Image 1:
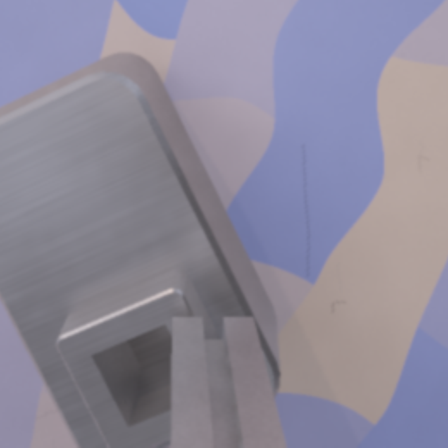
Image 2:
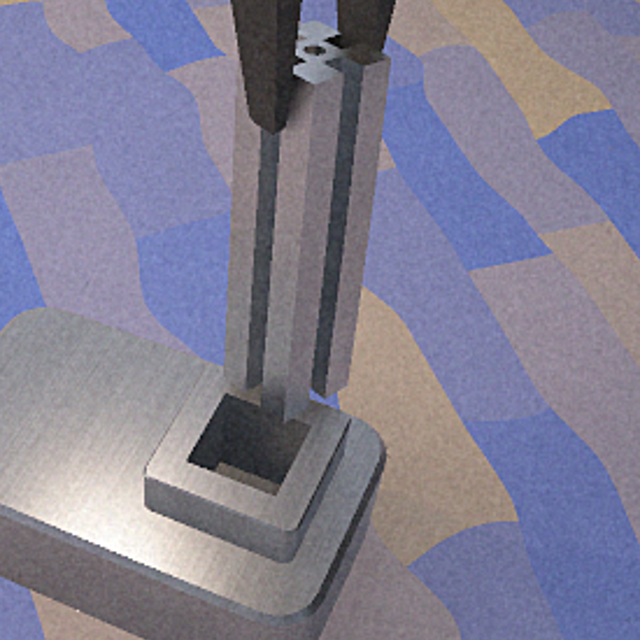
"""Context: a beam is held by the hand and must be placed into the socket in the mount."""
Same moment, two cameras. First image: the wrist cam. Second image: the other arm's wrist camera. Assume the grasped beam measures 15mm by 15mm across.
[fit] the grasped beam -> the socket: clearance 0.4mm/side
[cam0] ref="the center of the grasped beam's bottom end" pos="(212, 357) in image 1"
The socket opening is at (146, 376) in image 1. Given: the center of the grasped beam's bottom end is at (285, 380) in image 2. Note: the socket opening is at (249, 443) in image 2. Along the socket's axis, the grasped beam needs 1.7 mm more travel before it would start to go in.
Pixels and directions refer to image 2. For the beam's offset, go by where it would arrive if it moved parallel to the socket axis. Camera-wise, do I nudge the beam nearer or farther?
nearer
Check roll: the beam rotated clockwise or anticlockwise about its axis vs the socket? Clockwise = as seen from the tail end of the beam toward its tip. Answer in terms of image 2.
clockwise
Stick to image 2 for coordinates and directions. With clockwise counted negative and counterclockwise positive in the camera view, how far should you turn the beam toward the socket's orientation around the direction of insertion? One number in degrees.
+26°
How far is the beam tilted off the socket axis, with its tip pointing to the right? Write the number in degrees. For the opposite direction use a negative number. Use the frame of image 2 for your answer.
1
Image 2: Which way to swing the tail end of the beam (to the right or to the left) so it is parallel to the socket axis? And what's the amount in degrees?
1 degree right
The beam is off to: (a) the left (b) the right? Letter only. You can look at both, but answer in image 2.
b
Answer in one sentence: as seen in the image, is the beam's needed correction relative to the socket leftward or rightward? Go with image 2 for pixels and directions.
Its needed correction is leftward.
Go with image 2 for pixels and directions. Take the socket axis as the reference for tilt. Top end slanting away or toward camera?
away
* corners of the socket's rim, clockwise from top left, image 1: (91, 355), (165, 324), (202, 397), (128, 427)
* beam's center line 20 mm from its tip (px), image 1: (218, 409)
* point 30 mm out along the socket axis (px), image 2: (262, 319)
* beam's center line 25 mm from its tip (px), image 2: (296, 261)
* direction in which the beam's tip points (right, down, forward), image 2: [0.00, 0.66, 0.75]
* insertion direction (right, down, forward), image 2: [0.00, 0.54, 0.84]
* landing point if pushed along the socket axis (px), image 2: (284, 386)
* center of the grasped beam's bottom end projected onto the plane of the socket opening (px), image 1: (213, 352)
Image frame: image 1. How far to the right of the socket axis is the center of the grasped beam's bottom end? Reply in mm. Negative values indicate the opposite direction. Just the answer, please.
12
